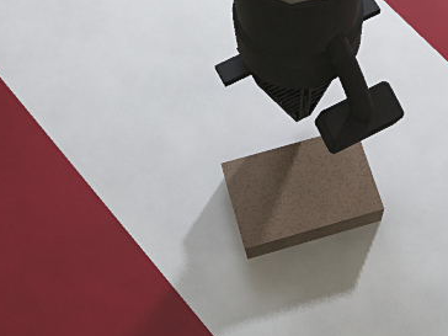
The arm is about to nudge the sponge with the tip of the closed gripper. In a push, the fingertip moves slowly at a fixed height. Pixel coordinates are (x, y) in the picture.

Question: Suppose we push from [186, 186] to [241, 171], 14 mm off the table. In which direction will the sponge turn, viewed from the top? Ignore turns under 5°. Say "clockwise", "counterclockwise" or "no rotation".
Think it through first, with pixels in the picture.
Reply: In the picture, it goes mostly right.
The center of mass is at [301, 192].
The push's line passes above the center of mass.
Pushing right, above the center of mass, turns it clockwise.
Answer: clockwise
